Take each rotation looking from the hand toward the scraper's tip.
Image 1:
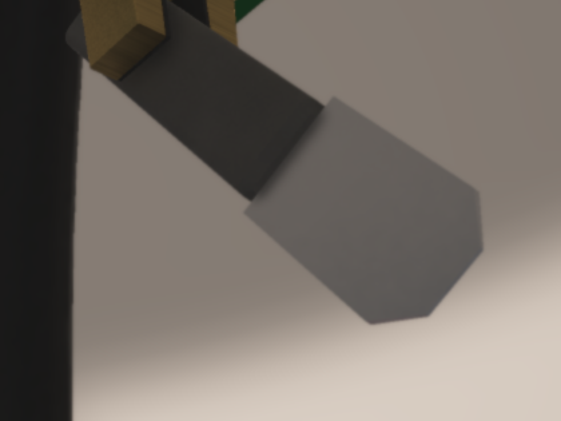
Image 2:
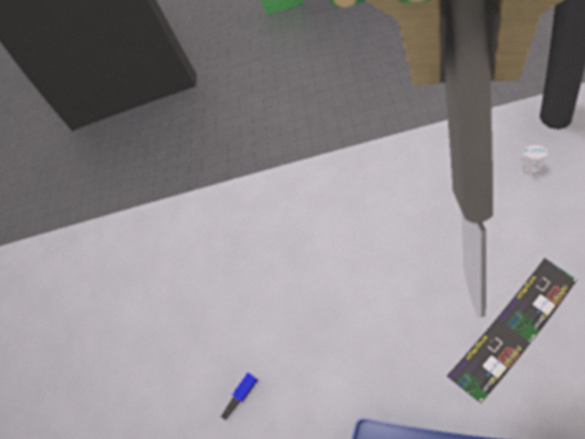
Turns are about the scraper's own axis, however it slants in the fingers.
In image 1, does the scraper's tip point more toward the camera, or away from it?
toward

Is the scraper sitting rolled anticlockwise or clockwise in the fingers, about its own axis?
anticlockwise
